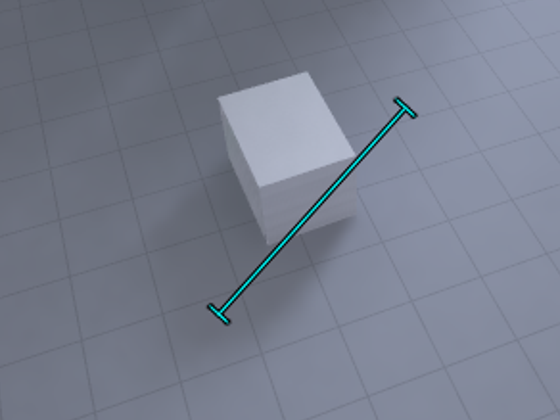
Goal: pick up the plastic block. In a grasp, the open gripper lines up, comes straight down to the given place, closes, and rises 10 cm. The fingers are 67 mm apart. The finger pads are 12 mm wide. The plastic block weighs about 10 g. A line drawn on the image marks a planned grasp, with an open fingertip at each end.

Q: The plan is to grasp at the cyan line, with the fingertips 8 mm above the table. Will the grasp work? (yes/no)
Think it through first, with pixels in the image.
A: Open fingertips: (218, 314) and (405, 107)
Way in: clear.
The fingers overlap it by 12 mm from their tips.
They meet a corner or a slope.
That's too steep for friction to hold.
Answer: no
